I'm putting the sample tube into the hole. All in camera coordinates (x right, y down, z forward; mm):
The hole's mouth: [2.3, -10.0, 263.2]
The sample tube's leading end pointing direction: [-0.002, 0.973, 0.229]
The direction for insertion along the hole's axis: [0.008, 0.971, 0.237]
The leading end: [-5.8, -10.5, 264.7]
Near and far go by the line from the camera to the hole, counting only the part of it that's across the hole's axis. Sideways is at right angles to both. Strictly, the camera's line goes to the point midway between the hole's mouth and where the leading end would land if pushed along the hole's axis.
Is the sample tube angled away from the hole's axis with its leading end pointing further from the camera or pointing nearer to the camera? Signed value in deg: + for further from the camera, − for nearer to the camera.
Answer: 0
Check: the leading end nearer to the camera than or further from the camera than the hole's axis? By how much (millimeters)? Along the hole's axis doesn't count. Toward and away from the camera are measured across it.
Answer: 1.6 mm further
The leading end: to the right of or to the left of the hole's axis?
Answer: left
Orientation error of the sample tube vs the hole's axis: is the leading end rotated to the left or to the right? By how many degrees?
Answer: 1° left
